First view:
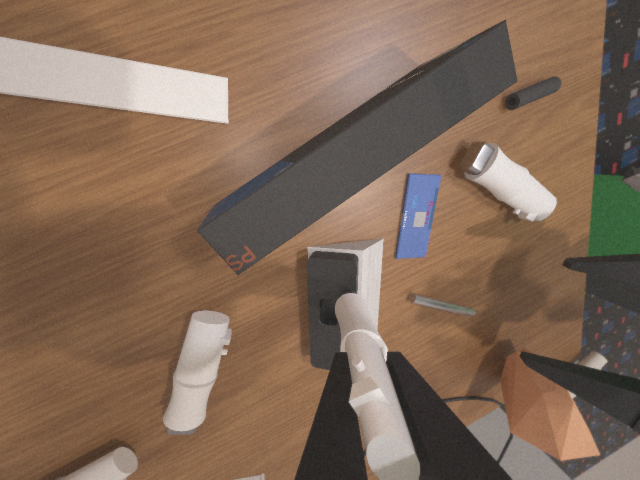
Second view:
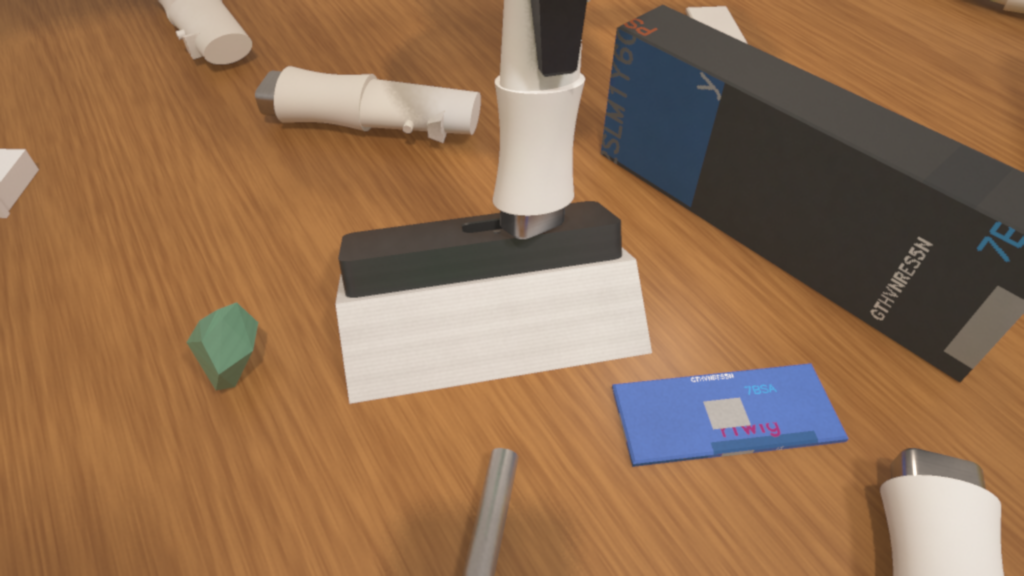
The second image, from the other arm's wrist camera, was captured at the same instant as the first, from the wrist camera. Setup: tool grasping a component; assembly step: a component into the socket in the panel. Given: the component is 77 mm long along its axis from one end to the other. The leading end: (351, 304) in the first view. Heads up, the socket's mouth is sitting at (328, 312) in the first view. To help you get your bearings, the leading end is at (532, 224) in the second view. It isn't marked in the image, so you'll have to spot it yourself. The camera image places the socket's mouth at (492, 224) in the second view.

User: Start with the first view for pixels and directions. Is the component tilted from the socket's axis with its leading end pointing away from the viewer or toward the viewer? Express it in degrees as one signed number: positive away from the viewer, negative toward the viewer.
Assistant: 8
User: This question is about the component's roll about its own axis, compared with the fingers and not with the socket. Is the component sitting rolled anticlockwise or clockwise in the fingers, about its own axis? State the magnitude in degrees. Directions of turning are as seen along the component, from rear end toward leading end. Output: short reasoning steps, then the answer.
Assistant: Across its leading end, its midline runs from (343, 308) to (359, 300)
Square in the fingers, that would run from (342, 304) to (360, 304)
So it's rolled about 29° anticlockwise
Answer: Anticlockwise, 29°
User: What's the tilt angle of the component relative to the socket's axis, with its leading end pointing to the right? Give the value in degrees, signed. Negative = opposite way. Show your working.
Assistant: Leading end at (351, 304)
50 mm back along its center line: (370, 375)
If it were straight, that would be at (335, 381)
The difference has a component of 32.3 px to the right
At about 2.9 px/mm, that's 32.3 / 2.9 = 11.1 mm
Its rear end leans asin(11.1 / 50) = 13° that way, so its leading end points to the left
Answer: -13
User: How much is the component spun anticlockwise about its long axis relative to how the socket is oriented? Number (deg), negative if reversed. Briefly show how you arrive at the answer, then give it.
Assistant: Across its leading end, its midline runs from (343, 308) to (359, 300)
Matched to the socket, that would run from (342, 304) to (360, 304)
So it's rolled about 29° anticlockwise
Answer: 29
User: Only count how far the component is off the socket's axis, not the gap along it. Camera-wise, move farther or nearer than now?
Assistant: Farther
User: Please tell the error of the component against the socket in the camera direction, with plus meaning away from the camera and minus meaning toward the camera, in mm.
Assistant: -11.8 mm
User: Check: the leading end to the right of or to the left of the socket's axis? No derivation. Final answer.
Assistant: Right
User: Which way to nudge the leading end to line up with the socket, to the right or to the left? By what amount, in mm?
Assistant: Left, 11.2 mm
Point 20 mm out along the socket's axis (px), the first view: (320, 336)
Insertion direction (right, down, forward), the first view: [0.24, -0.32, 0.92]
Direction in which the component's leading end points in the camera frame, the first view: [-0.01, -0.25, 0.97]
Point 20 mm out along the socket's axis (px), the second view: (485, 154)
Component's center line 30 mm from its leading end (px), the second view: (538, 115)
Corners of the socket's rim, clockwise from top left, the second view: (460, 223), (518, 216), (525, 225), (464, 233)
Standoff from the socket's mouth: 2.4 mm
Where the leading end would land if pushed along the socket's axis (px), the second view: (532, 233)
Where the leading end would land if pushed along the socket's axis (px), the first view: (352, 302)
